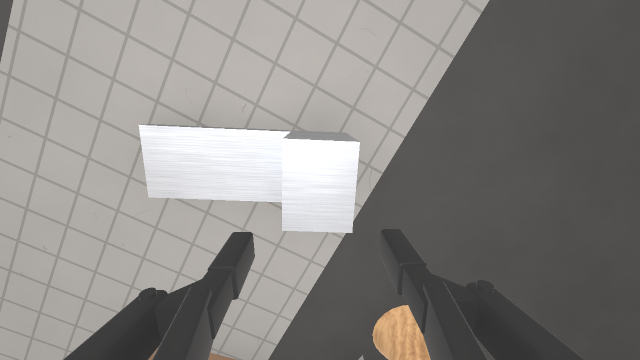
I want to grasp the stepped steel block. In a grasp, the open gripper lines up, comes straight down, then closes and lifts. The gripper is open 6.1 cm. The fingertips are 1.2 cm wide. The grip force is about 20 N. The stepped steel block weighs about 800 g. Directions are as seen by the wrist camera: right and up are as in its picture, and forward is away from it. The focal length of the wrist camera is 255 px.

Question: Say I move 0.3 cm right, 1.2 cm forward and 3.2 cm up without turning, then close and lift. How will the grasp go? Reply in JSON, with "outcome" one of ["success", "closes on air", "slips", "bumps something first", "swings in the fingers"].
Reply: {"outcome": "success"}

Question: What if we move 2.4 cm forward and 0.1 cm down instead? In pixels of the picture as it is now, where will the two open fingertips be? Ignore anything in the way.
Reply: (265, 236) and (370, 234)

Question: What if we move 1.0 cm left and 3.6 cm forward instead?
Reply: (253, 230) and (350, 228)
